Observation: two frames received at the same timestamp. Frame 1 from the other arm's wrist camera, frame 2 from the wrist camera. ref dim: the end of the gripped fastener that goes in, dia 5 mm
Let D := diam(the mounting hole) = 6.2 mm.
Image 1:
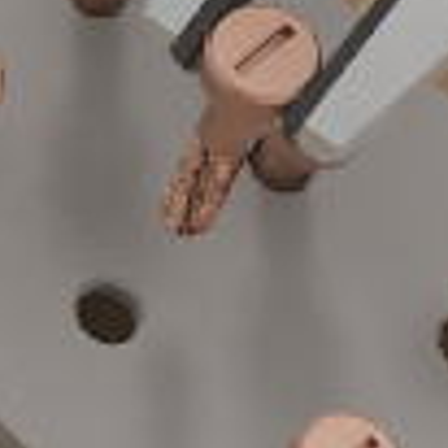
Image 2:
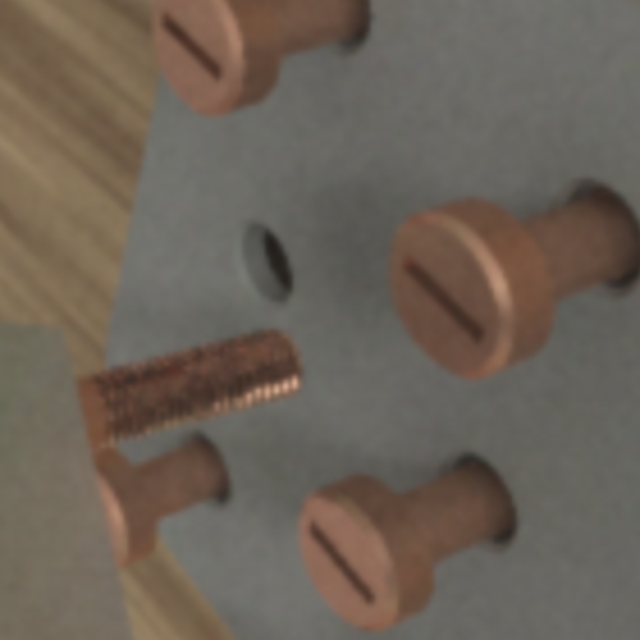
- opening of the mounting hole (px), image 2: (261, 265)

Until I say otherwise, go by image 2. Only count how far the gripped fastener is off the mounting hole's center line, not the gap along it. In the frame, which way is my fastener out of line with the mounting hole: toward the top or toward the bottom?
bottom

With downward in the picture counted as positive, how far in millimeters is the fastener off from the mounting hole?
+7 mm
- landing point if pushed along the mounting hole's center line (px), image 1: (167, 240)
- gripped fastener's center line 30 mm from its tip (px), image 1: (264, 51)
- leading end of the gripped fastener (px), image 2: (282, 361)
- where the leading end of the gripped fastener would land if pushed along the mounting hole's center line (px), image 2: (345, 337)
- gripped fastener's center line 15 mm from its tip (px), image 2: (98, 409)
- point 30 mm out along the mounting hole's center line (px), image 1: (216, 174)
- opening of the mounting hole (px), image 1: (110, 311)

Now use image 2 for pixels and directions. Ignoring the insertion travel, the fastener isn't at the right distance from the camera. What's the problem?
It's too close to the camera.

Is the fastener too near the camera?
Yes
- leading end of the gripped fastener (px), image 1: (186, 215)

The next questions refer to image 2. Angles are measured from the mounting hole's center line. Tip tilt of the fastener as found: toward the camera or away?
As found, the tip is tilted 3° away from the camera.

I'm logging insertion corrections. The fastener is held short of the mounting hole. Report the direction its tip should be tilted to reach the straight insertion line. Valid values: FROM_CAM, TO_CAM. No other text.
TO_CAM

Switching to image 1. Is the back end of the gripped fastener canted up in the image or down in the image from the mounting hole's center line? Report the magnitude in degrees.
up, 2°

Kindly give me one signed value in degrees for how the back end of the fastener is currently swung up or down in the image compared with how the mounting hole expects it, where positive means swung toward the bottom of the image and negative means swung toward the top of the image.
-2°

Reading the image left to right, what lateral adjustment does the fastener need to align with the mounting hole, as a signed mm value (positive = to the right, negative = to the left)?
-6 mm

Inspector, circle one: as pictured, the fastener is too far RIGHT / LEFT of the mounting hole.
Right

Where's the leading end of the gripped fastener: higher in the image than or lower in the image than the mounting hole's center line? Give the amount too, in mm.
higher, 7 mm

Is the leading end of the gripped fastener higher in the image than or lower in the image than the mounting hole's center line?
higher
